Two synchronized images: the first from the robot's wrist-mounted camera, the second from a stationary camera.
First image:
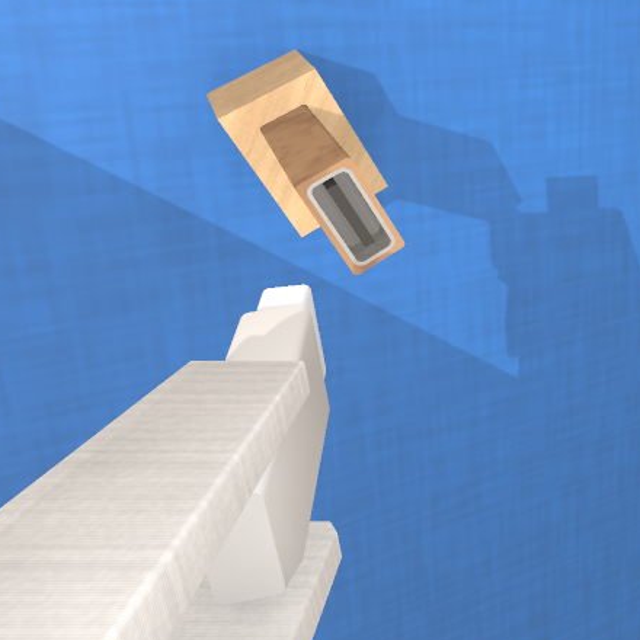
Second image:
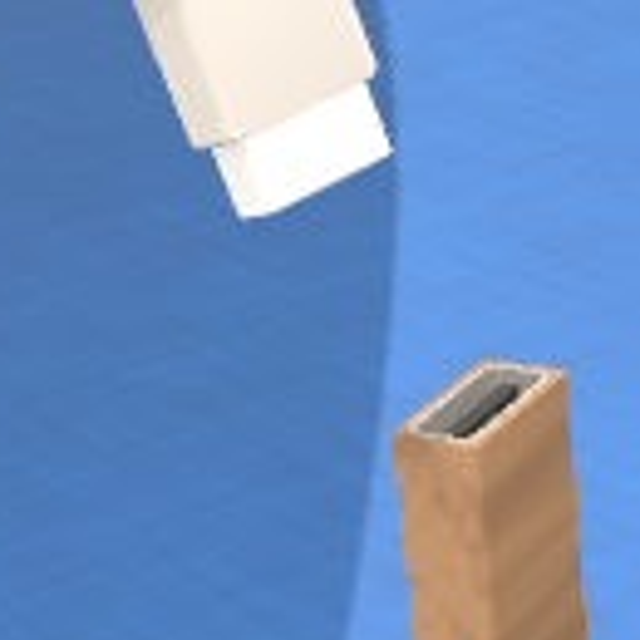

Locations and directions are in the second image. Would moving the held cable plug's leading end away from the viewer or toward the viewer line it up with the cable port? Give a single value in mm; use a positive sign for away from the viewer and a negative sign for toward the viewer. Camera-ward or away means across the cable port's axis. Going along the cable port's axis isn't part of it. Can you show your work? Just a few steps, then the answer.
The second image: tip at (316, 185), cable port at (479, 402)
The first image: tip at (295, 332), cable port at (352, 217)
Let g be the gap along the axis, d the offset away from the second image's camera, and s the offset to the right in the second image
s ≈ -16.1 mm
In the second image it looks 25.9 mm out along the axis: 0.92 g + 0.4 d + 0.01 s = 25.9
In the first image it looks 11.2 mm out along the axis: 0.4 g - 0.79 d - 0.47 s = 11.2
Solving: g = 24.9 mm, d = 8.0 mm
Answer: -8.0
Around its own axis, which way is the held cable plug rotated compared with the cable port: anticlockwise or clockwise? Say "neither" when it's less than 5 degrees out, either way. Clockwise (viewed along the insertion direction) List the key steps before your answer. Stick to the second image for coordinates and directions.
Across its tip, its midline runs from (253, 217) to (378, 154)
Matched to the cable port, that would run from (273, 212) to (358, 159)
So it's rolled about 21° clockwise
Answer: Clockwise
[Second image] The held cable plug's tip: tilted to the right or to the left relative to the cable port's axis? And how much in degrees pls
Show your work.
Tip at (316, 185)
20 mm back along its center line: (249, 14)
If it were straight, that would be at (295, 11)
The difference has a component of 47.8 px to the left
At about 8.95 px/mm, that's 47.8 / 8.95 = 5.3 mm
Its tail end leans asin(5.3 / 20) = 15° that way, so its tip points to the right
Answer: 15 degrees right
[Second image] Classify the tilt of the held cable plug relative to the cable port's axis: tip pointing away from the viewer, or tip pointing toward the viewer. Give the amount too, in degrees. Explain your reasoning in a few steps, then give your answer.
If it were straight, the held cable plug would be seen about 70° from end-on
It's seen about 82° from end-on
Its tail end leans 82 - 70 = 12° away from the viewer, so its tip points toward the viewer
Answer: 12 degrees toward
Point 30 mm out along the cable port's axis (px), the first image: (394, 276)
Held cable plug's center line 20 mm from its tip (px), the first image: (274, 412)
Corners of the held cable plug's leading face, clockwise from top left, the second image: (236, 220), (361, 157), (395, 151), (270, 214)
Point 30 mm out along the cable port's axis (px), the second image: (455, 153)
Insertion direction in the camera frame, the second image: [0.06, 0.81, 0.59]
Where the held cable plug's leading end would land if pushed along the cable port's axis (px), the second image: (340, 388)
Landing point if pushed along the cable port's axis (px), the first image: (271, 275)
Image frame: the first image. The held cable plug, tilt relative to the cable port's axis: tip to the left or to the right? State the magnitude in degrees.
19 degrees right
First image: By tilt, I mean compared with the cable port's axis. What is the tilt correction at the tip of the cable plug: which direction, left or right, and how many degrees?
Left, 19°
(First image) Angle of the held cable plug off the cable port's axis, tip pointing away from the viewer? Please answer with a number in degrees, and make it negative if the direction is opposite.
0
